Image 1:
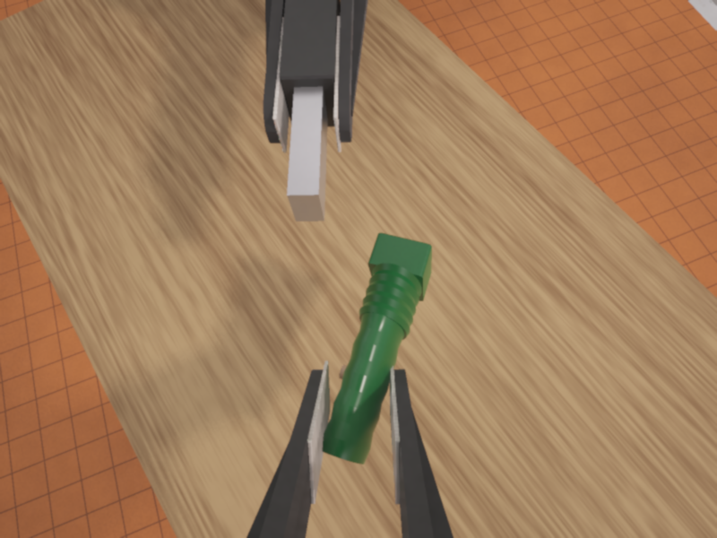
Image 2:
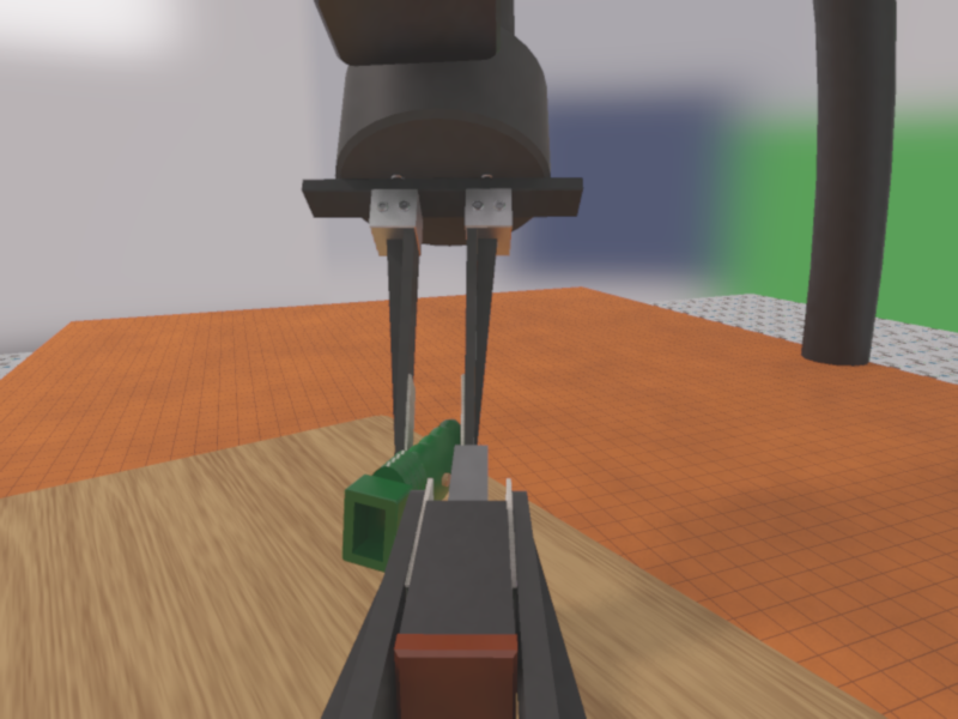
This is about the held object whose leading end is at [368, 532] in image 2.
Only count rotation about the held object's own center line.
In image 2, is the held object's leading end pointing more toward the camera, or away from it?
toward
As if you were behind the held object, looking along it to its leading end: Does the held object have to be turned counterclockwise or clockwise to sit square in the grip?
clockwise
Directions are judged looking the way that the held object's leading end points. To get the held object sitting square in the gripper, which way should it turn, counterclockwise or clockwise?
clockwise
